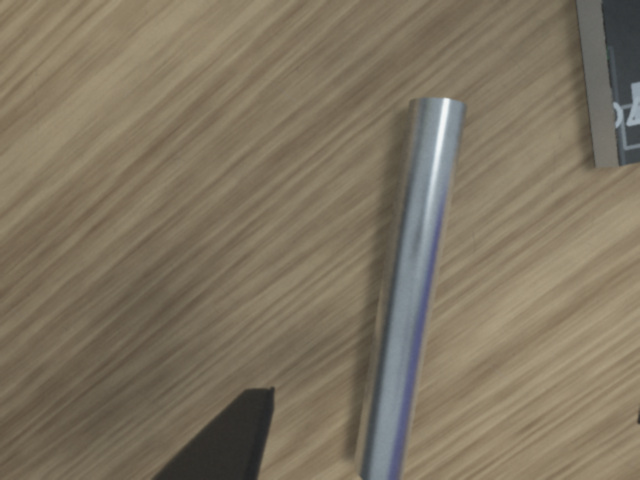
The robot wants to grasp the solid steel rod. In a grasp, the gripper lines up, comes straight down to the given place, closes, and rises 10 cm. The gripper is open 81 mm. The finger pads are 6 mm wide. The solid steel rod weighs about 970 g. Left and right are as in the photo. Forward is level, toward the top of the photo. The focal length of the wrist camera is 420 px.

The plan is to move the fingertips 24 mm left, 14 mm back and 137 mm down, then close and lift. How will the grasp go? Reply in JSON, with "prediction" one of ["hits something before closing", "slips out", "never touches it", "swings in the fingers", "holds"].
{"prediction": "hits something before closing"}

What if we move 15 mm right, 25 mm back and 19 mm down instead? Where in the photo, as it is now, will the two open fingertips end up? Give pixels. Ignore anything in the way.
(338, 448) and (634, 459)

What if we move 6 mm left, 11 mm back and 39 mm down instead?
(272, 368) and (526, 376)

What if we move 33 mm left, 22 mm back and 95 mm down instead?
(231, 335) and (408, 341)
